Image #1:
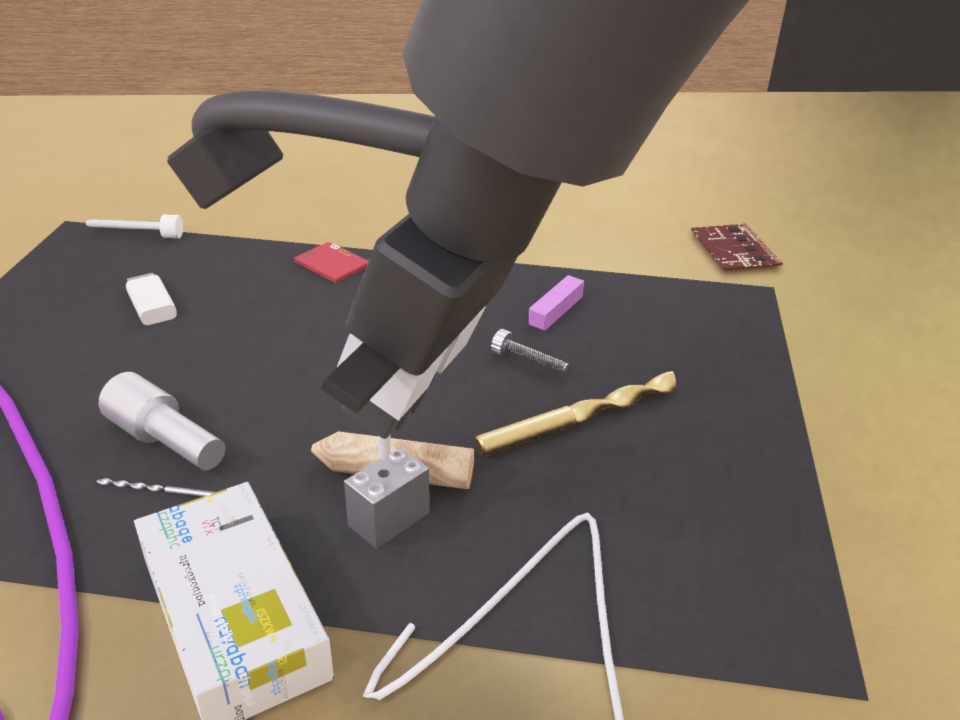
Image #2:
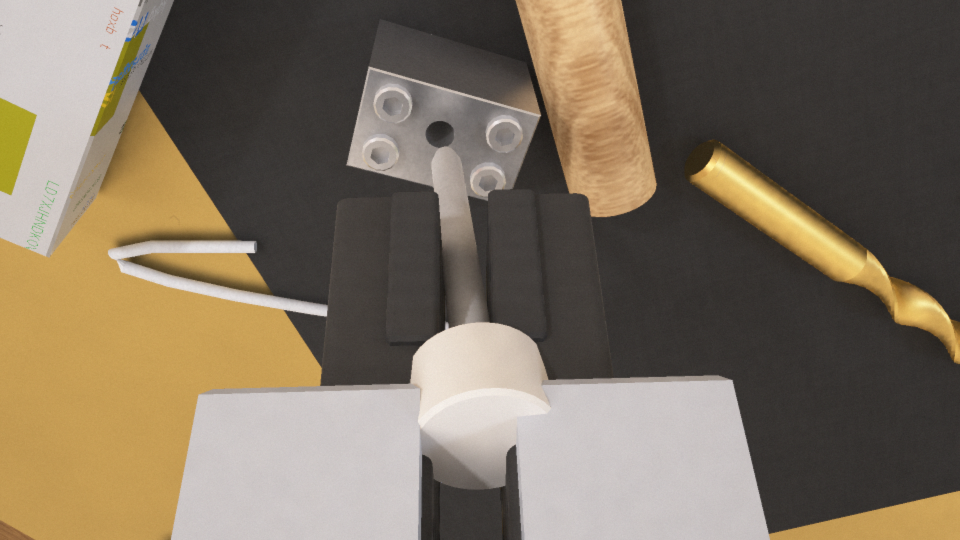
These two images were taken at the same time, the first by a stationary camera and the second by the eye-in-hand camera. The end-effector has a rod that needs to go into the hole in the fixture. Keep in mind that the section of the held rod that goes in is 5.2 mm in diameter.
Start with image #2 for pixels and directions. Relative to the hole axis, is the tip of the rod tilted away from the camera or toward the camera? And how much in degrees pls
Toward, 1 degree

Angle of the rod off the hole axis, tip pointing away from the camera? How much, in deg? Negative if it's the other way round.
-1

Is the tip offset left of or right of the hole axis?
Right

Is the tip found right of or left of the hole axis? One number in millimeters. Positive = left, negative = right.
-1

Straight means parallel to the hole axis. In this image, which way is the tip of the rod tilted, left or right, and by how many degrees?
Left, 4 degrees
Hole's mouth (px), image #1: (383,473)
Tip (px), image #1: (384,457)
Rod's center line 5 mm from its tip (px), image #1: (384,448)
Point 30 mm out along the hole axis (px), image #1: (381,420)
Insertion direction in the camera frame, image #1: [-0.02, 0.81, 0.59]
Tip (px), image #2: (445,156)
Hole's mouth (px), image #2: (440,134)
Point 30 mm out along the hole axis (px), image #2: (439,220)
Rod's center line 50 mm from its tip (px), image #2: (473,354)
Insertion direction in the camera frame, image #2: [-0.05, -0.59, 0.81]
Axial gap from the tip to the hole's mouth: 9 mm
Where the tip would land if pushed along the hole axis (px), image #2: (445,134)
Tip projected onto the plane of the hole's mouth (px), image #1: (384,472)

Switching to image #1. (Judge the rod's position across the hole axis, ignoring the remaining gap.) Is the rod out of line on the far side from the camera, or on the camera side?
On the far side from the camera, 1 mm.

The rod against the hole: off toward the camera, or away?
away

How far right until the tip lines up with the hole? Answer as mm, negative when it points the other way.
-1
